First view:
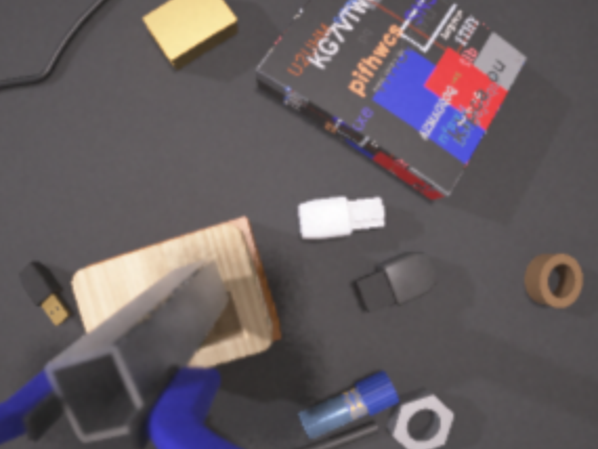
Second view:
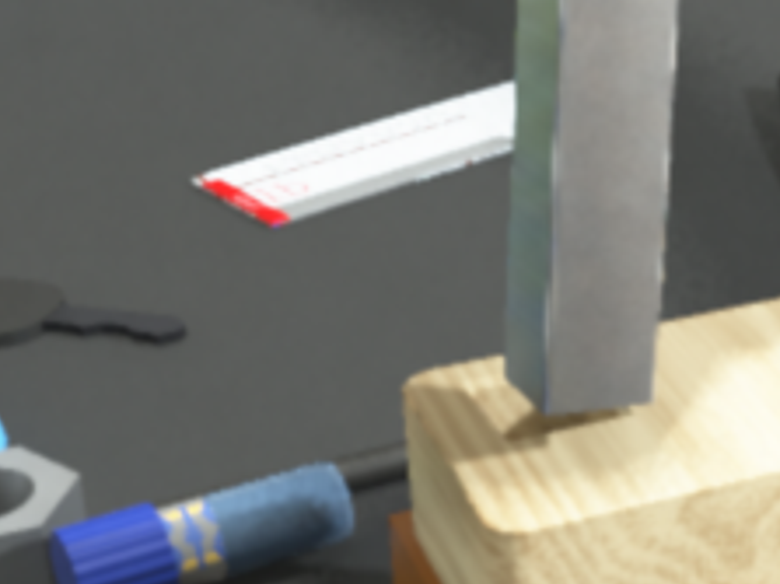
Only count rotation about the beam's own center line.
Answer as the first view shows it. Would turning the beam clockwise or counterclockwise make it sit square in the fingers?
Clockwise
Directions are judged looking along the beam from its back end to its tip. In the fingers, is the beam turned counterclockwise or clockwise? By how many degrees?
16° counterclockwise
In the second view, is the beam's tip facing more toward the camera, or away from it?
Away
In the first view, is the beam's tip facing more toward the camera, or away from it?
Away
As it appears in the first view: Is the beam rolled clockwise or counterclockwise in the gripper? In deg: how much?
16° counterclockwise
